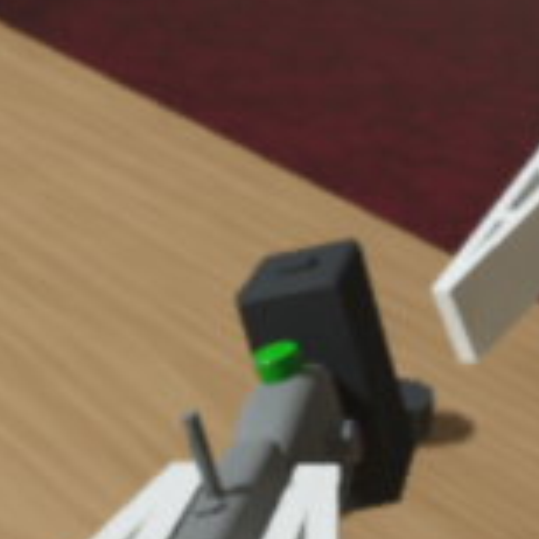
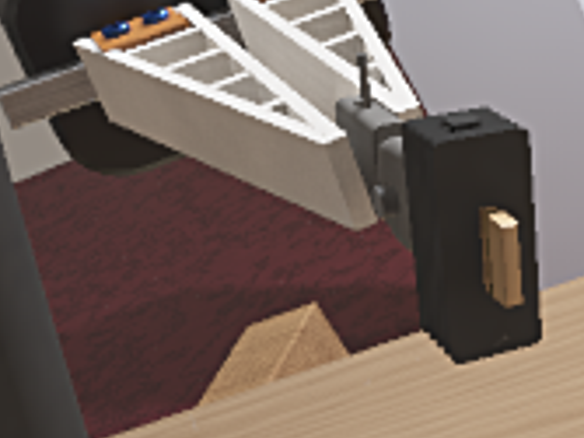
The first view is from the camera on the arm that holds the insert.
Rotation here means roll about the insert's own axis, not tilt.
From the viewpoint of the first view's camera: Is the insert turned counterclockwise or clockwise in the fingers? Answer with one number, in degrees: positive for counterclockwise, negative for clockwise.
13.1
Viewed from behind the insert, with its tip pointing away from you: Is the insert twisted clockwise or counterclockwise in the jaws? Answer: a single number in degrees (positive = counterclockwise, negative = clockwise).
13.1
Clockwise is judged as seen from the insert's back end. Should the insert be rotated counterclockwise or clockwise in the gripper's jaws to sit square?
Clockwise
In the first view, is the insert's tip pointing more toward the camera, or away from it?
Away
